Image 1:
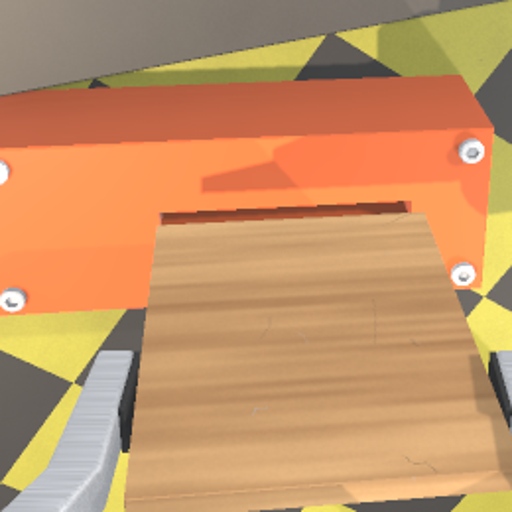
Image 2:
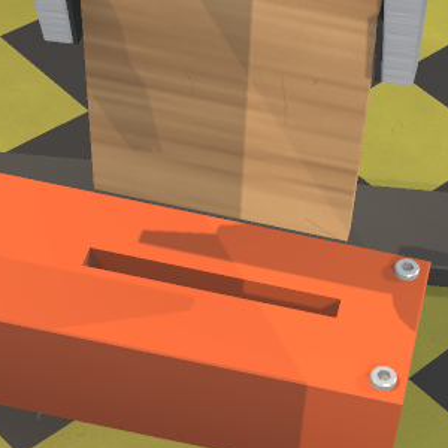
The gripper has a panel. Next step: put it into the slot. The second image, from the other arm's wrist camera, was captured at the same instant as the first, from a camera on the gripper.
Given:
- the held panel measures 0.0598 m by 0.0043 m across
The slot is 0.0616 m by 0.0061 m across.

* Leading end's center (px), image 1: (292, 226)
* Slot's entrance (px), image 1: (287, 217)
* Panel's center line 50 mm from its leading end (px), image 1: (313, 383)
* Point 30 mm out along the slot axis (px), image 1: (296, 292)
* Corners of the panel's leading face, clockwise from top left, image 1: (156, 224), (424, 211), (423, 227), (157, 241)
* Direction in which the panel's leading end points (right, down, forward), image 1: [-0.10, -0.35, 0.93]
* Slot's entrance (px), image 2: (212, 282)
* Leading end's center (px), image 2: (222, 209)
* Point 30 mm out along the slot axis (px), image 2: (214, 190)
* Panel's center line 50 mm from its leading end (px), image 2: (228, 31)
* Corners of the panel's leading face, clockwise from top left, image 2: (99, 177), (350, 229), (347, 241), (94, 189)
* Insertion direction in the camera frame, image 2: [-0.12, 0.62, 0.77]
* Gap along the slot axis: 17 mm
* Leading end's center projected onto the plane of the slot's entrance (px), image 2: (221, 258)
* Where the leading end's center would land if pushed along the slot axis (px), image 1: (287, 188)

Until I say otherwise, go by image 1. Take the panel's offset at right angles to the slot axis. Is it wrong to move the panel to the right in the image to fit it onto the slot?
Yes

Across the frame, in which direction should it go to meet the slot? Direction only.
left

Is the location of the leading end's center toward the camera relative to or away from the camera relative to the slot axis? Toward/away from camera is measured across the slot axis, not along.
Toward

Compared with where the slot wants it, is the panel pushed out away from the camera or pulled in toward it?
Pulled in

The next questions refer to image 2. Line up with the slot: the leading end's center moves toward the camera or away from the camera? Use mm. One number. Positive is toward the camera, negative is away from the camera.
8

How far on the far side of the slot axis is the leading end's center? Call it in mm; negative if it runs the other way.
8
